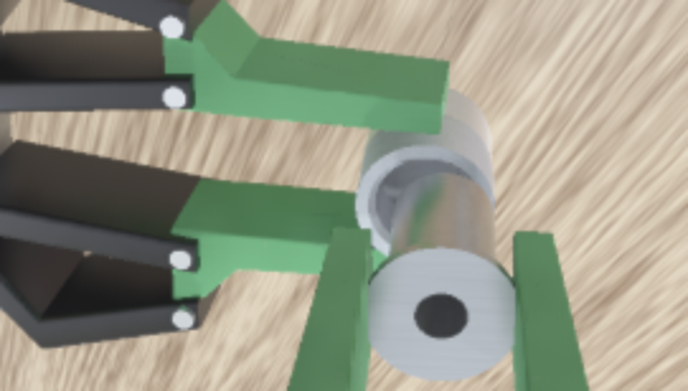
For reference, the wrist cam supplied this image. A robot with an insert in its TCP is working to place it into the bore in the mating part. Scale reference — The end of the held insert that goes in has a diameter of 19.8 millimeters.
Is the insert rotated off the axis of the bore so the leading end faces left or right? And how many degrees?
0 degrees
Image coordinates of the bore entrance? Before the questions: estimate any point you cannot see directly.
(425, 207)
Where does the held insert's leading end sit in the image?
(443, 217)
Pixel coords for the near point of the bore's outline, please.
(426, 162)
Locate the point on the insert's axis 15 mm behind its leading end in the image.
(442, 264)
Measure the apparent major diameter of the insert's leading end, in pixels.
101
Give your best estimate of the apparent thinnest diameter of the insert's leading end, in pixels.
87
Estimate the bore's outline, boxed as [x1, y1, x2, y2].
[374, 162, 475, 250]
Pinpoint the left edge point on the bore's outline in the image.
(374, 205)
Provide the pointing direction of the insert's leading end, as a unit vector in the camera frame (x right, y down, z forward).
[0.03, -0.31, 0.95]
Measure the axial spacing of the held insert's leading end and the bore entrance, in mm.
3.4
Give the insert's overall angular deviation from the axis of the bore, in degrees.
0
